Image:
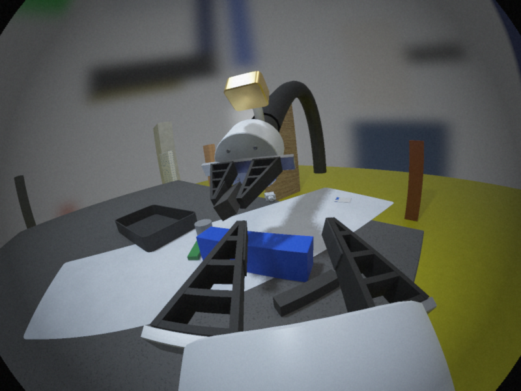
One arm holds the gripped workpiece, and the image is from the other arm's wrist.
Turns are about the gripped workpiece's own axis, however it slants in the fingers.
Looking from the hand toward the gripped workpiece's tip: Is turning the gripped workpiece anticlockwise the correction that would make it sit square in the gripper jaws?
yes
